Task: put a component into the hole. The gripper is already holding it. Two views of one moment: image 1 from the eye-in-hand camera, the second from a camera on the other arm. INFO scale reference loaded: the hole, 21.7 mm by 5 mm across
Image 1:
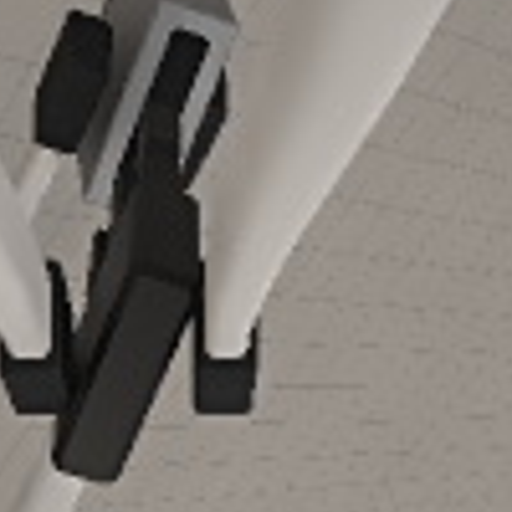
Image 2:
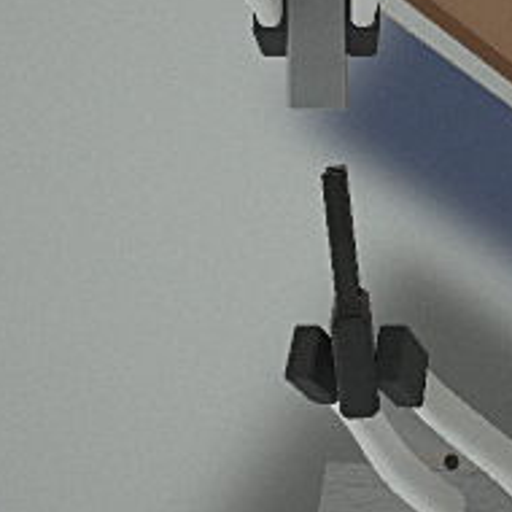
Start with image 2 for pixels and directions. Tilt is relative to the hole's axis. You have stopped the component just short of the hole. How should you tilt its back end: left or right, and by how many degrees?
Left, 7°
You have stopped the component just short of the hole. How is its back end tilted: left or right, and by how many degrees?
Right, 7°
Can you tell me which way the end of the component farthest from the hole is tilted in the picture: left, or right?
Right
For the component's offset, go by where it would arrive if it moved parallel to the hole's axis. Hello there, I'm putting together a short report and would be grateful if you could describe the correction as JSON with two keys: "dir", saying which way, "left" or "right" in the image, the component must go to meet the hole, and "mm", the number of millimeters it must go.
{"dir": "left", "mm": 3}
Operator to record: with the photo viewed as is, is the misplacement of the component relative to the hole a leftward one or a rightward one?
Rightward
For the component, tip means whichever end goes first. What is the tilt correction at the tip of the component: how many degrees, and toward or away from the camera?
3° toward the camera
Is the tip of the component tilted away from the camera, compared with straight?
Yes
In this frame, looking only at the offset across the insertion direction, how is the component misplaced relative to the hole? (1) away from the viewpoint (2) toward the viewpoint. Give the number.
2
